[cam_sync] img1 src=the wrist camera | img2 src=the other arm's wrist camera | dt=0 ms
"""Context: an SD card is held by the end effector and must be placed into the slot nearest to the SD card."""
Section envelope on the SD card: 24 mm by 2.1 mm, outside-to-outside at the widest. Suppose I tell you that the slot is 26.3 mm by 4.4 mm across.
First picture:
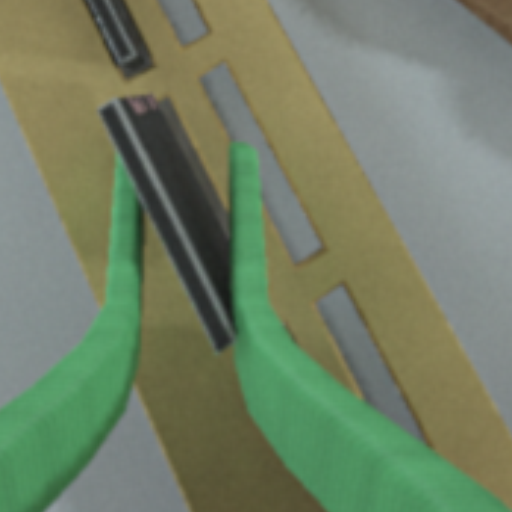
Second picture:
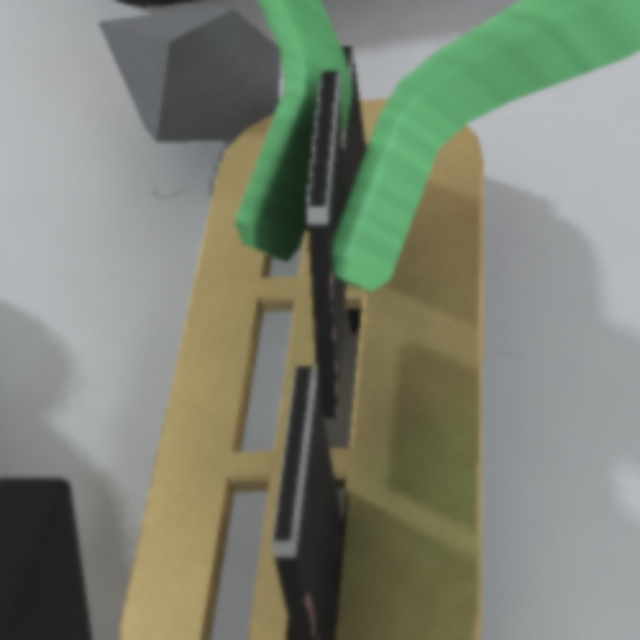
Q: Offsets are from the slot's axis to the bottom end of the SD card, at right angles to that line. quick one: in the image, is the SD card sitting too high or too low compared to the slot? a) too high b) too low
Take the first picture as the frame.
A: a
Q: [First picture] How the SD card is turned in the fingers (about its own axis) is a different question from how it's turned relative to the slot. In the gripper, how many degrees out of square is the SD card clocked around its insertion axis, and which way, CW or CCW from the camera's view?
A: 30° CCW
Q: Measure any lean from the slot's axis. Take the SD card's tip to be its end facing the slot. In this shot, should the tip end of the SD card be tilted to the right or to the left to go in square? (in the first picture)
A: It should be tilted to the left.
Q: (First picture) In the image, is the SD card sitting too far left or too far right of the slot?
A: Left
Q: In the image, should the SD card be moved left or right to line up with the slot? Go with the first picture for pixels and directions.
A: Right
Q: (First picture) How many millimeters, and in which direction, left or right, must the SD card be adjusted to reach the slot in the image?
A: 1.4 mm, right
